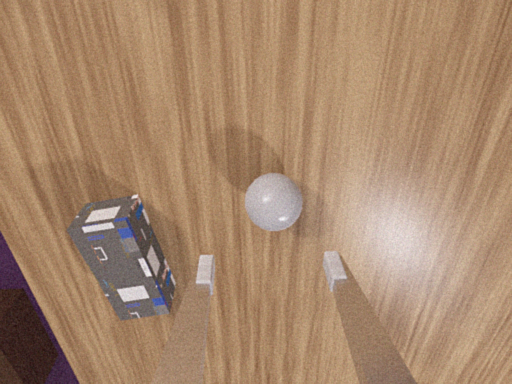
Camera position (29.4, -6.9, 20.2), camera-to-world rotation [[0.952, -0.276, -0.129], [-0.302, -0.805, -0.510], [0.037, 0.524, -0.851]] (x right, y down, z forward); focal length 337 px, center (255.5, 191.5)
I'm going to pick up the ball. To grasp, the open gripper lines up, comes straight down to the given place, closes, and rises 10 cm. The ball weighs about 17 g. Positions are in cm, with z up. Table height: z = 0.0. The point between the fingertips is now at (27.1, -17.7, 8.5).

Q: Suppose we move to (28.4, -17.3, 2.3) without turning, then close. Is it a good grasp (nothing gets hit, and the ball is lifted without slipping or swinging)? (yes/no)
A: no

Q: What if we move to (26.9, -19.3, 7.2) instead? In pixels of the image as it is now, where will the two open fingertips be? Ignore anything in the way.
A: (223, 266) and (320, 263)

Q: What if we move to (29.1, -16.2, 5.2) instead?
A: (245, 188) and (343, 186)

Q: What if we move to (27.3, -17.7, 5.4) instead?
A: (222, 220) and (315, 218)

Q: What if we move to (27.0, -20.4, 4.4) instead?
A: (233, 246) and (316, 243)
